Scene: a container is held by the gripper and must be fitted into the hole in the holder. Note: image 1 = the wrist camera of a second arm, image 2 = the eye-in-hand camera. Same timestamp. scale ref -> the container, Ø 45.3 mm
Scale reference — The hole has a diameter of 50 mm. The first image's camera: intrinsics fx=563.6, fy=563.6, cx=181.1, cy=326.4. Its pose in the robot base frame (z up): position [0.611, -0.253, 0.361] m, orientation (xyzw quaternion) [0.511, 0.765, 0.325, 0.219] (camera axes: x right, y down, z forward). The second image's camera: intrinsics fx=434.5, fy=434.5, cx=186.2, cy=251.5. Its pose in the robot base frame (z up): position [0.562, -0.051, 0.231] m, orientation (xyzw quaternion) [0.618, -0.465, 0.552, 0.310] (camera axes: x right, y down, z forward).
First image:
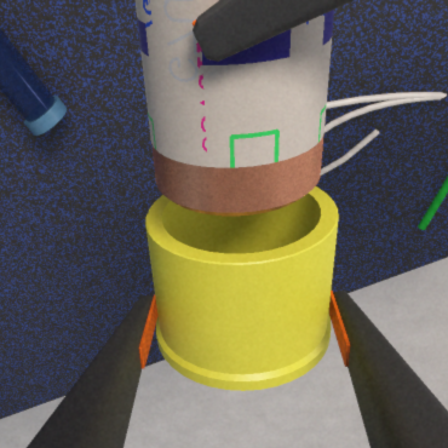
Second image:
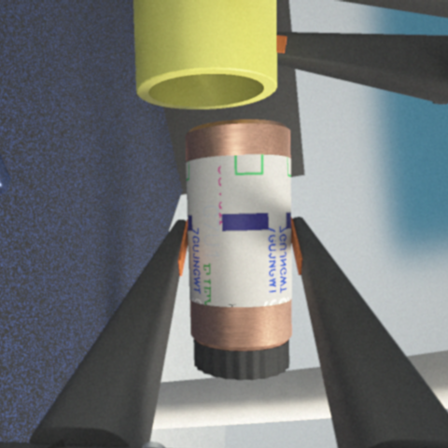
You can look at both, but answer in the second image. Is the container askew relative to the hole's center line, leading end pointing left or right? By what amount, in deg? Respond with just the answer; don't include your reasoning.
0 deg
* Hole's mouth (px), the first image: [240, 211]
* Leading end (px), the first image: [237, 180]
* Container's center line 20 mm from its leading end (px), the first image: [235, 107]
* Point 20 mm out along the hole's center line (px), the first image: [239, 150]
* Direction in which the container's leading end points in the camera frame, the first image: [0.08, 0.77, 0.63]
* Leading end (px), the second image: [236, 130]
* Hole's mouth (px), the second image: [206, 92]
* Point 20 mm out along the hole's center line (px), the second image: [207, 139]
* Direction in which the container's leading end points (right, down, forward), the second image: [-0.03, -1.00, -0.08]
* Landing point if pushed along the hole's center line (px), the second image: [236, 91]
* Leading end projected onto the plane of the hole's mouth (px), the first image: [238, 232]
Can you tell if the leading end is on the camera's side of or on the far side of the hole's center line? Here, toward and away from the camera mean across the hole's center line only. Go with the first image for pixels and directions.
Camera's side
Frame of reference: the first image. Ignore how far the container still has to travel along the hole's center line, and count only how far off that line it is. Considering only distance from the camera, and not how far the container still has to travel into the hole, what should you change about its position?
Move it farther from the camera
